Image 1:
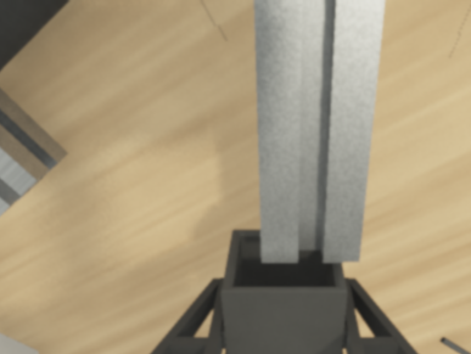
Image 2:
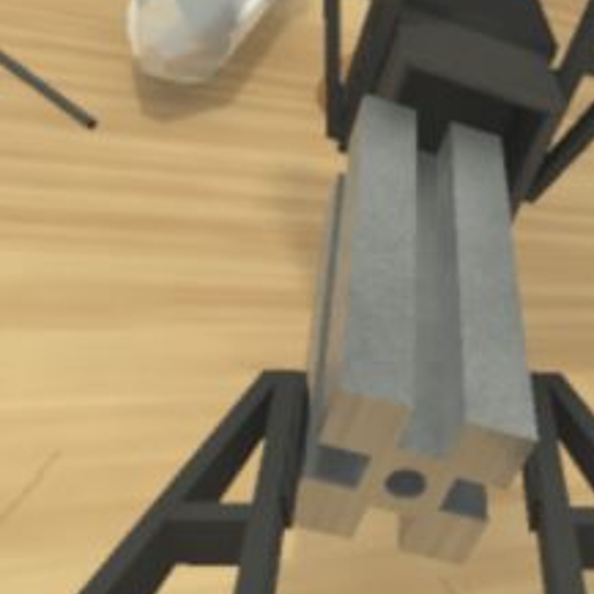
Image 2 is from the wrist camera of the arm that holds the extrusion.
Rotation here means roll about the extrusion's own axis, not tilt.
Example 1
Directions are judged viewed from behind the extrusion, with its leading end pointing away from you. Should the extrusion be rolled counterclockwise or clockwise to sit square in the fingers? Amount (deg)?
counterclockwise, 19°
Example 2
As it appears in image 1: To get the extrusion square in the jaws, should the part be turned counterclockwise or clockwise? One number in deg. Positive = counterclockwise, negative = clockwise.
19
